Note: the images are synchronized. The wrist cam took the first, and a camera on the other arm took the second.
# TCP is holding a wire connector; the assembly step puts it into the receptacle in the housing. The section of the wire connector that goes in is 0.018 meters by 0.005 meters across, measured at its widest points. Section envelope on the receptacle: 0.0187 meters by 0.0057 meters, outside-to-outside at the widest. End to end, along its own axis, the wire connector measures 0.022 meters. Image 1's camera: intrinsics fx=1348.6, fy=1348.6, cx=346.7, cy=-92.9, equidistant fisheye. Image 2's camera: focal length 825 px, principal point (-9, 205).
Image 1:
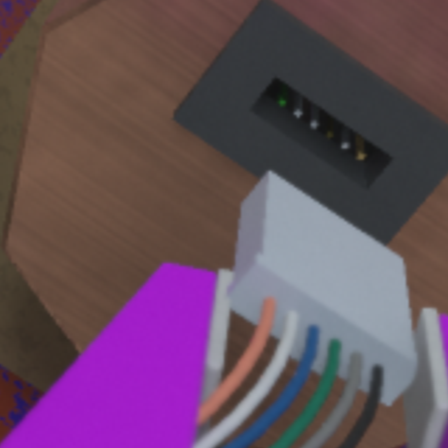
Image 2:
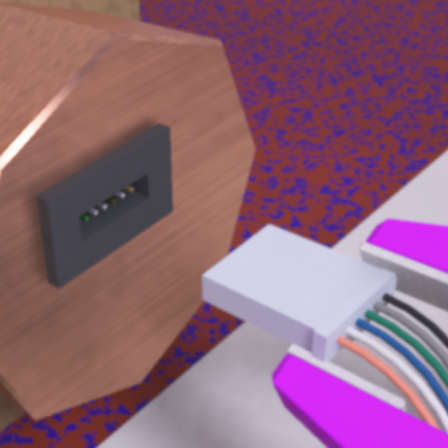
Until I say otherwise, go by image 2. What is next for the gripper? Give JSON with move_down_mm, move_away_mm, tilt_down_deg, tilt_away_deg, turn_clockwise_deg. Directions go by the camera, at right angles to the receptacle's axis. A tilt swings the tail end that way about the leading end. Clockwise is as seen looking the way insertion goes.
{"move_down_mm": 0.1, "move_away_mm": -0.2, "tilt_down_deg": 0, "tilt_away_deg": 0, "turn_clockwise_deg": 0}
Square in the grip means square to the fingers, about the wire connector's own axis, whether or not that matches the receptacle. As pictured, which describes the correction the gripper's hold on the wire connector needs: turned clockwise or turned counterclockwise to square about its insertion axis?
It needs to be turned counterclockwise.
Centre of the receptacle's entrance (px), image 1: (321, 134)
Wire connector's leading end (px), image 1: (323, 230)
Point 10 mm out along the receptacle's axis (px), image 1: (322, 166)
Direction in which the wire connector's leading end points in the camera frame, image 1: [-0.02, -0.23, 0.97]
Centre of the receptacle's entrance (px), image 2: (115, 206)
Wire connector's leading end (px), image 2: (235, 260)
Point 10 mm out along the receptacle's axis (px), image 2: (156, 225)
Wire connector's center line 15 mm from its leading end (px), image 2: (317, 297)
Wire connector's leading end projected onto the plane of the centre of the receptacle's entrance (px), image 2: (116, 206)
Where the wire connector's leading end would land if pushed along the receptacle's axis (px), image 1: (322, 136)
